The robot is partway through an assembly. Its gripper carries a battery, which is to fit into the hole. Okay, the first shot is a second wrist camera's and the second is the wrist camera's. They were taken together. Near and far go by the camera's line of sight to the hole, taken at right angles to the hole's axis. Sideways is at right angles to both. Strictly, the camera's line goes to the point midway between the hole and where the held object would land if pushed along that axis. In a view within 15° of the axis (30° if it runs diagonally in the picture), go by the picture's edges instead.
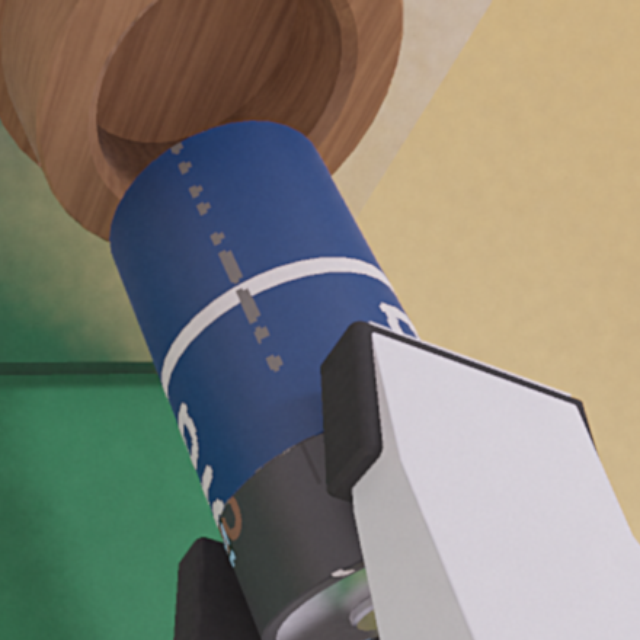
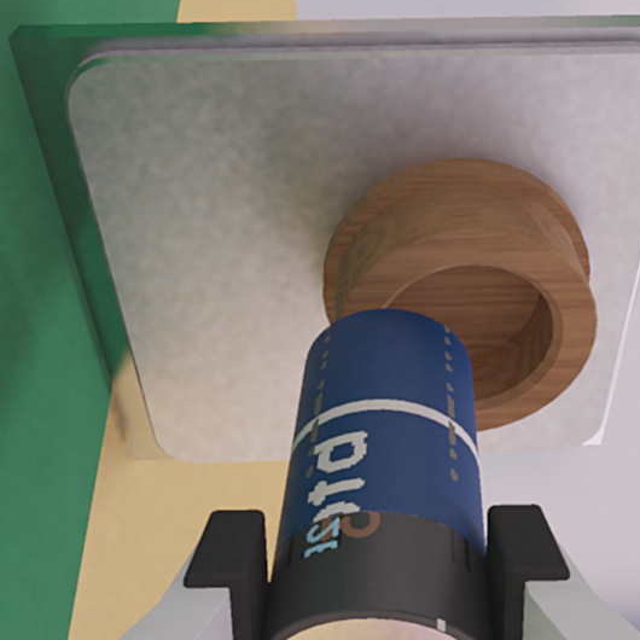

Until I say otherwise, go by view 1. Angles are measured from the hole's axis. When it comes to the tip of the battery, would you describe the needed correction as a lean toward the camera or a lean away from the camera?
Away

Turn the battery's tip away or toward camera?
away

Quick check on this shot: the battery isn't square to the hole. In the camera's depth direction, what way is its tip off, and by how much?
Toward the camera, 2.6°

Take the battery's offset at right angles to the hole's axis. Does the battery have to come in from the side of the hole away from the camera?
Yes

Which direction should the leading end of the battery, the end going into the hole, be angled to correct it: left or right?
left

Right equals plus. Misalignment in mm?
-6.8 mm

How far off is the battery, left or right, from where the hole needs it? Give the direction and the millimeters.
6.8 mm left

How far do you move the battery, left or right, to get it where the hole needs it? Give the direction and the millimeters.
6.8 mm right
